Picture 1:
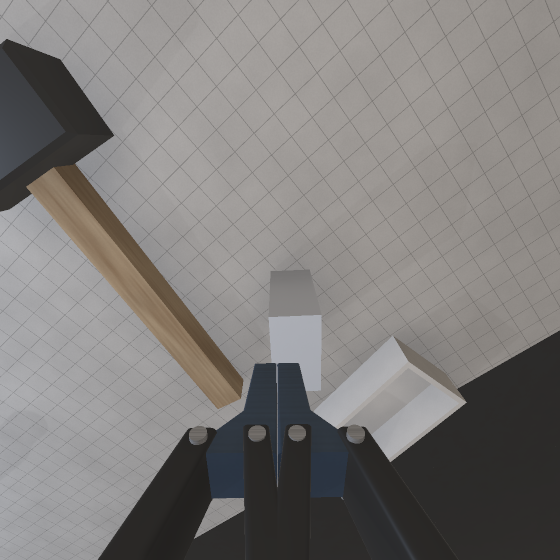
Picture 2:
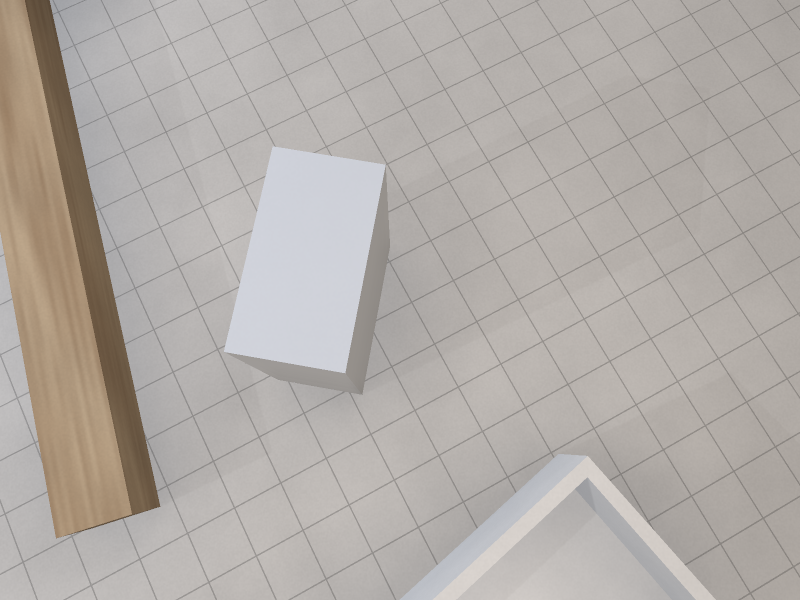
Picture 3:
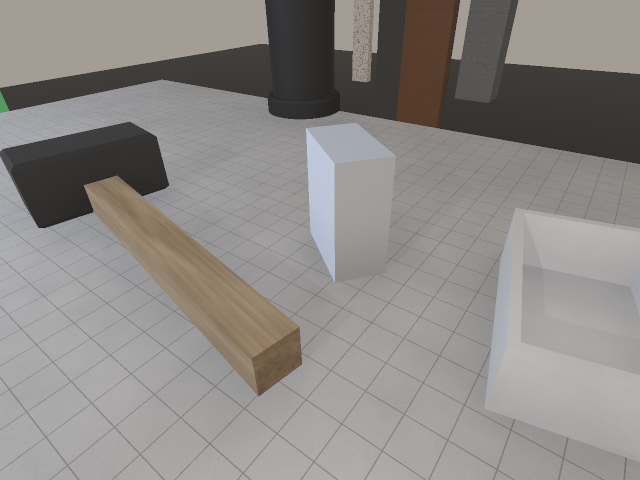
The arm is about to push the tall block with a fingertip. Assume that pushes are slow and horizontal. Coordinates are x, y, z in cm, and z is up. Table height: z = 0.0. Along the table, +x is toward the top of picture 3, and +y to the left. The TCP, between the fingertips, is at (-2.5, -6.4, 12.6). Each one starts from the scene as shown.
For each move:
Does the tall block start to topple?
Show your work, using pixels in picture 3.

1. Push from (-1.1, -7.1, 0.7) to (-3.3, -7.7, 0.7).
Center of mass: (345, 200)
Path: (324, 206) to (334, 222)
The push is 0.7 cm up, and the edge of the base is 2.6 cm past the center of mass.
Tipping takes table friction over about 3.7, and most tables have less.
Answer: No.

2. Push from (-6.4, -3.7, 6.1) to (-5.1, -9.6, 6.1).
Center of mass: (345, 200)
Path: (253, 161) to (372, 149)
The push is 6.1 cm up, and the edge of the base is 1.4 cm past the center of mass.
Tipping takes table friction over about 0.2, and most tables have more.
Answer: Yes.
